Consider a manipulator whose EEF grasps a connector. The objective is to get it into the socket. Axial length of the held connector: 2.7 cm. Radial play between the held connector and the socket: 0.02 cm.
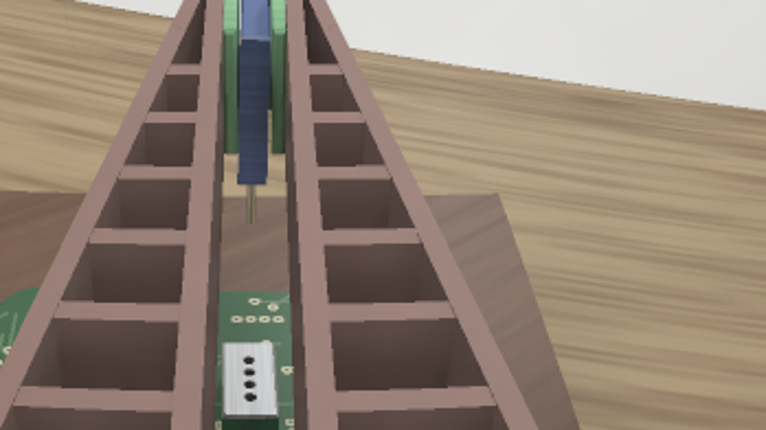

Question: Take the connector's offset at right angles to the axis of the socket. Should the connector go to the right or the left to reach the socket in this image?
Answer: The right
